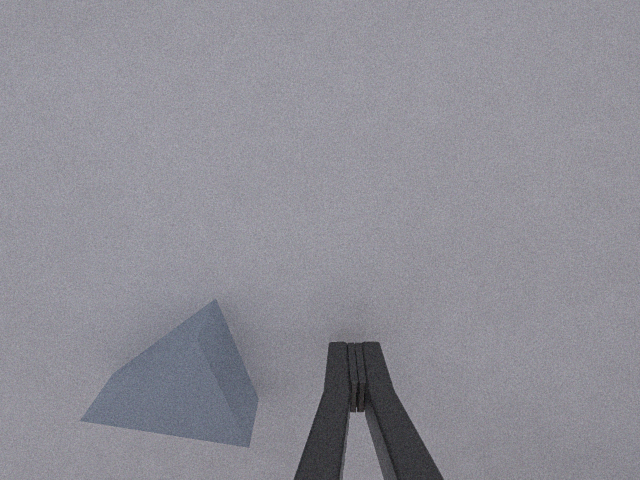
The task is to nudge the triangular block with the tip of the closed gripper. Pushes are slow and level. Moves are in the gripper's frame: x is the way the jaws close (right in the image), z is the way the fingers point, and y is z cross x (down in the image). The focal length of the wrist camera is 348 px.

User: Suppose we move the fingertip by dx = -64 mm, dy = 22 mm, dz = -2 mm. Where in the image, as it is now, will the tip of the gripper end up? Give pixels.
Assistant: (197, 398)

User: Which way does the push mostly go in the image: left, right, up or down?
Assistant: left

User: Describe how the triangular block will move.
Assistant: It slides, and turns clockwise by about 35° (seen from above).
